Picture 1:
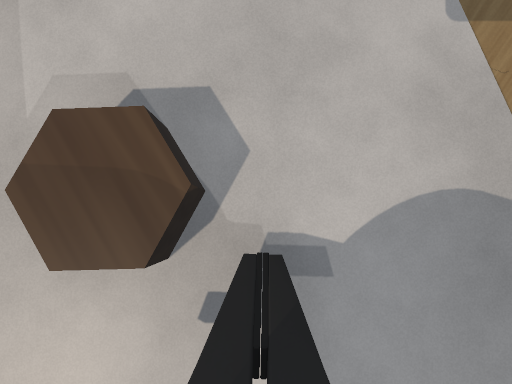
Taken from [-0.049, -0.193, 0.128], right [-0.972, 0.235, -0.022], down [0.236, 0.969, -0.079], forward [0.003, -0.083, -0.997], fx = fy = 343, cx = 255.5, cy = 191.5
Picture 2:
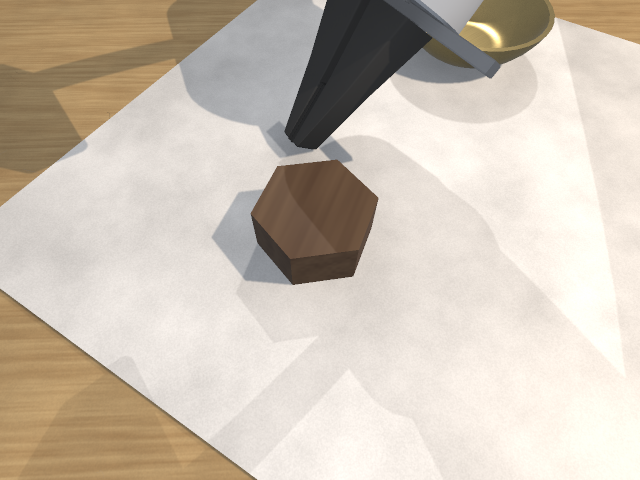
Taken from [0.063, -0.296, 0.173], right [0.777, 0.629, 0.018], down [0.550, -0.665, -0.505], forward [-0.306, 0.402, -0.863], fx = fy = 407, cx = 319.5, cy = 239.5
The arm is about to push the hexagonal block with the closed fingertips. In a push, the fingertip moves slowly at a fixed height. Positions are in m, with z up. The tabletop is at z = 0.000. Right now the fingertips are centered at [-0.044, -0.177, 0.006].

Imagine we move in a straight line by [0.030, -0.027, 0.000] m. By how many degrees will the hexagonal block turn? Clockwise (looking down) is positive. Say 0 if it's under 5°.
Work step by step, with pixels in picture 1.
The push goes from [262, 268] to [162, 215].
In picture 1, it goes mostly left.
The center of mass is at [115, 190]. Projected to the push's height, it's at [123, 192].
The push's line passes through the center of mass.
Pushing left, through the center of mass, slides it with almost no turn.
Answer: 0
